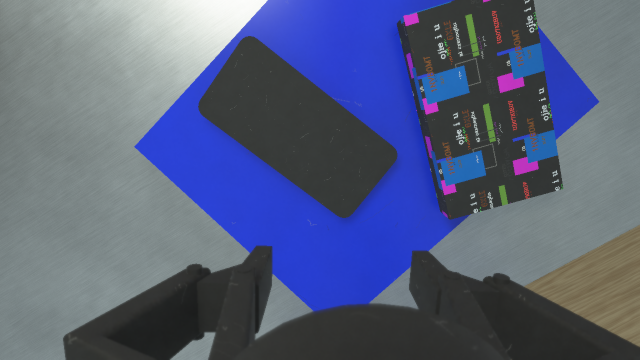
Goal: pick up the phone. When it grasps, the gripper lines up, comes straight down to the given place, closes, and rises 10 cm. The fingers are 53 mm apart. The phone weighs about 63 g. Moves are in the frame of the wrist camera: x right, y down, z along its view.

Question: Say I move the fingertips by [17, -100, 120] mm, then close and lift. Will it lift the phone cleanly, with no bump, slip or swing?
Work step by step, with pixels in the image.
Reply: Open fingertips: [317, 86] and [391, 89]
Their height above the table: 4 mm
Way in: a finger hits the phone at [309, 79].
Answer: No

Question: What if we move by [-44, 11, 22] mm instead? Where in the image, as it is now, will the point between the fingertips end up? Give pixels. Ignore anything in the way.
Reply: [239, 280]

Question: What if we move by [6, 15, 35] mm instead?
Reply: [348, 282]

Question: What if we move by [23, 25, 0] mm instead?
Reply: [402, 333]

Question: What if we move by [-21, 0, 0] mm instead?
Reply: [287, 268]
